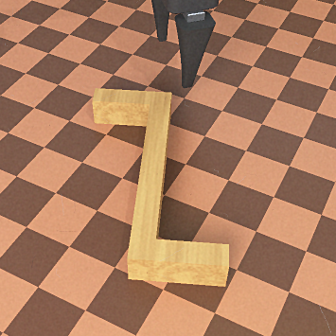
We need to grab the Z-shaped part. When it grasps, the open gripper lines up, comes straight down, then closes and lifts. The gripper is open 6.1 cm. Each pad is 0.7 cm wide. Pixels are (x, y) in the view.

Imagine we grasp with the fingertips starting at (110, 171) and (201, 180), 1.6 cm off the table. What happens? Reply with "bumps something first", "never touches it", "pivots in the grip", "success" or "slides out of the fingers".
success
